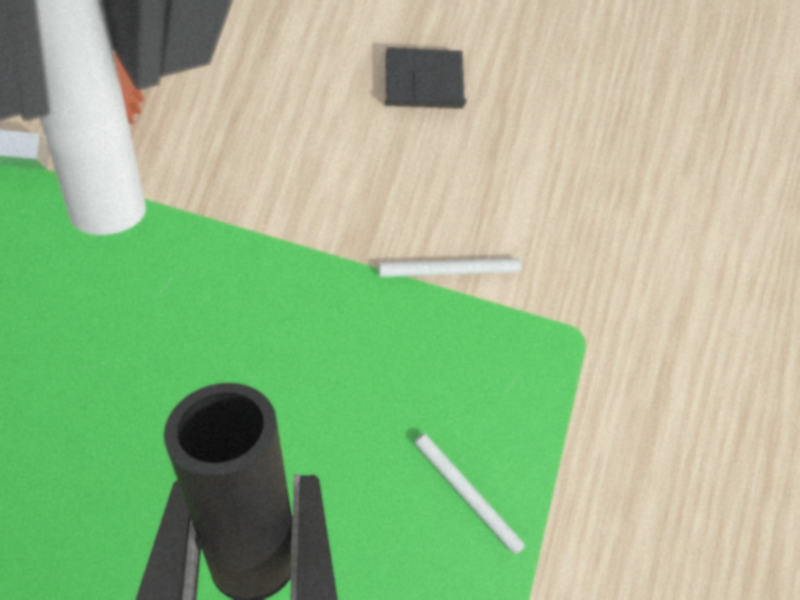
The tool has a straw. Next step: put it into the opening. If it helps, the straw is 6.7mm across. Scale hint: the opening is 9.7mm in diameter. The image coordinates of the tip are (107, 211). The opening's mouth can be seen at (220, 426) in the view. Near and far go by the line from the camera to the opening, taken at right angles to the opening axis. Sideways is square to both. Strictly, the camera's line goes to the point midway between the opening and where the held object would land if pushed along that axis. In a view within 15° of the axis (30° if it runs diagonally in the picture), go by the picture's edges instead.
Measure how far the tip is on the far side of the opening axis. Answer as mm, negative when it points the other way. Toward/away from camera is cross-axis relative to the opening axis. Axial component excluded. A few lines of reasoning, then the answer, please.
Tip at (107, 211), opening at (220, 426)
Gap along the axis ≈ 26.5 mm
Pushed straight in, it lands at (164, 388)
Its miss has a component of 52.3 px away from the camera
Scale that way ≈ 6.83 px/mm
Offset = 52.3 / 6.83 = 7.7 mm
Answer: 7.7
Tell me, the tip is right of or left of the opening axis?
Left
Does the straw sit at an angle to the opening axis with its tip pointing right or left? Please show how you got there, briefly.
Tip at (107, 211)
10 mm back along its center line: (83, 115)
If it were straight, that would be at (77, 116)
The difference has a component of 6.0 px right
At about 12.75 px/mm, that's 6.0 / 12.75 = 0.5 mm
Its tail end leans asin(0.5 / 10) = 3° that way, so its tip points left
Answer: Left
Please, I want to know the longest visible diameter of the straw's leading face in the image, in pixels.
77 px
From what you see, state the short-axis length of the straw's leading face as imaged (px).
44 px
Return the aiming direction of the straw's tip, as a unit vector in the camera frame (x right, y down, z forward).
[-0.06, 0.71, 0.70]
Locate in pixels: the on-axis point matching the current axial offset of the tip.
(176, 250)
